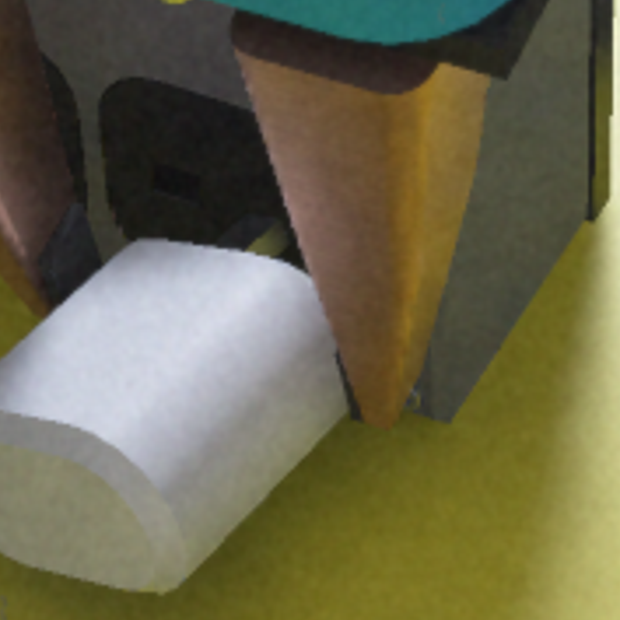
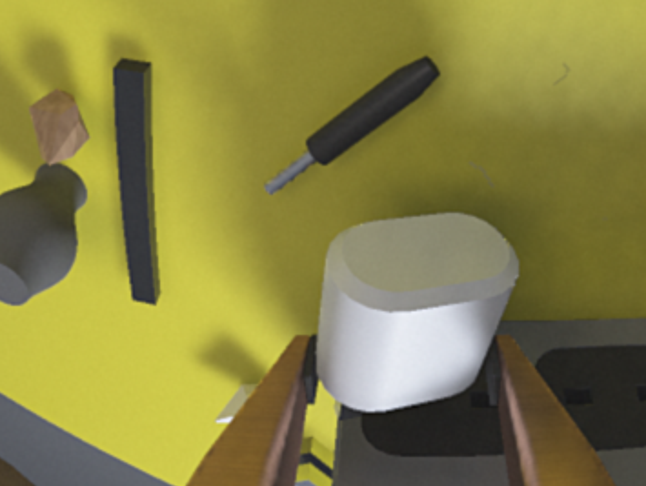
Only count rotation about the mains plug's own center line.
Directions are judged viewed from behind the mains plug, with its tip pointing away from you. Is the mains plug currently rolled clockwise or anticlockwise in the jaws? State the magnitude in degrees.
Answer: Anticlockwise, 20.2 degrees
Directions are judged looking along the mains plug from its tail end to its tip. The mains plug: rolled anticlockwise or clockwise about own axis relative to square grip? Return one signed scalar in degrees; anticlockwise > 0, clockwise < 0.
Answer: 20.2
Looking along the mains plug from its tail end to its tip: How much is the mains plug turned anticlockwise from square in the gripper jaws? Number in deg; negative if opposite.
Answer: 20.2
